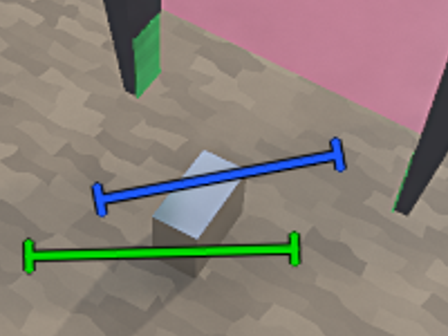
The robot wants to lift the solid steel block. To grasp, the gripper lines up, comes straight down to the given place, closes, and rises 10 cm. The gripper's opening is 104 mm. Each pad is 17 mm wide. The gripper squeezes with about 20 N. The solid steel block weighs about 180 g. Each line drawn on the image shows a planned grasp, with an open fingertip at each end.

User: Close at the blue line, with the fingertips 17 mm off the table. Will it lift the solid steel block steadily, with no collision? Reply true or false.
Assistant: false
